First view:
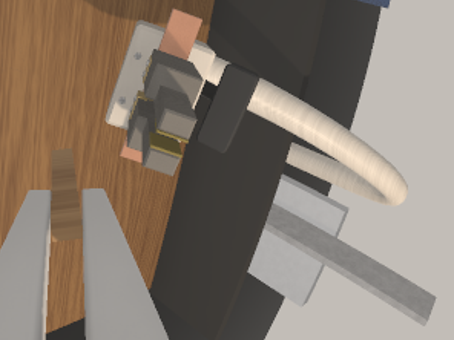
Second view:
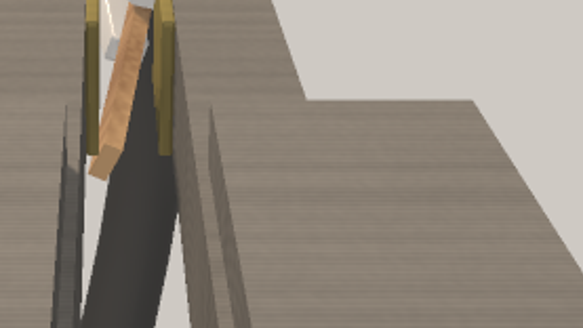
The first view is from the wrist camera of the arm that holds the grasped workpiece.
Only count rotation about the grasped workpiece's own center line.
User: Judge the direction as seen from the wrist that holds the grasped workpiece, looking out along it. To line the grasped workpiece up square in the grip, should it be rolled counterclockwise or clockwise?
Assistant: clockwise
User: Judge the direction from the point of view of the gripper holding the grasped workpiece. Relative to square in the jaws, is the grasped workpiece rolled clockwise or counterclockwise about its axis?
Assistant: counterclockwise
